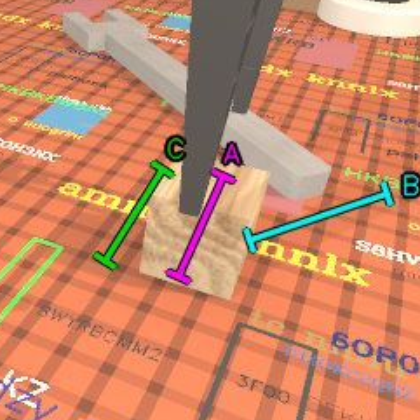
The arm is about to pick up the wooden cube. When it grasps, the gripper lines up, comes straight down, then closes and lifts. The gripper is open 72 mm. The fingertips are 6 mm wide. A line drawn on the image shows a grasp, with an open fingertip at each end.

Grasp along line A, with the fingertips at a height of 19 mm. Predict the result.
It's held firmly, and lifts cleanly.
